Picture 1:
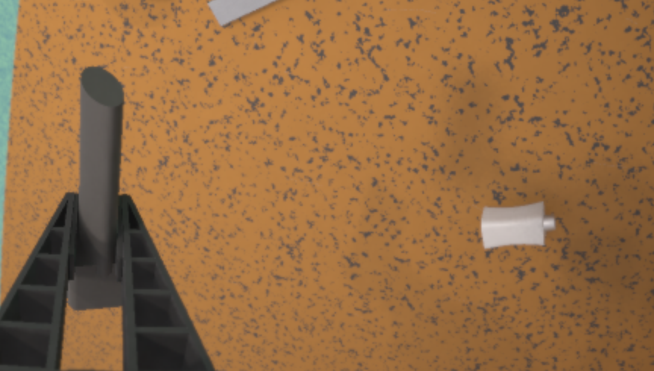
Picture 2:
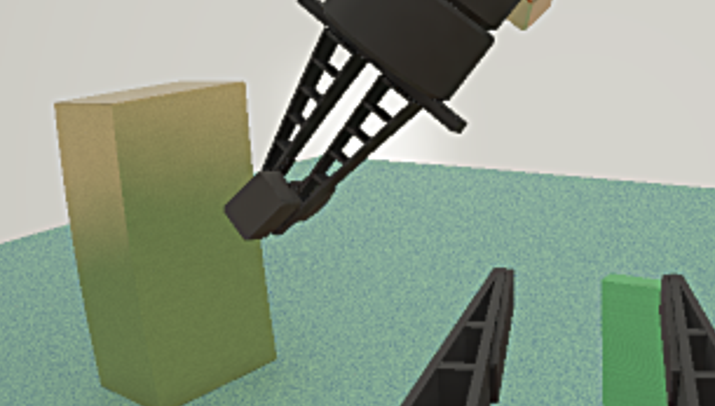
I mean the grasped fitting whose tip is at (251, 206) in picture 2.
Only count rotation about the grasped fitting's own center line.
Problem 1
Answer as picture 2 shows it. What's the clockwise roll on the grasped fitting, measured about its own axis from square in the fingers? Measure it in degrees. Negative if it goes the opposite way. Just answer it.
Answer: 11
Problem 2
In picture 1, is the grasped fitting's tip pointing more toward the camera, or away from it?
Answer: Away
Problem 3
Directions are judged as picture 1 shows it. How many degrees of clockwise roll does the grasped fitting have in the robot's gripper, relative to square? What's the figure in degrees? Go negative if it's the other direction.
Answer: -11
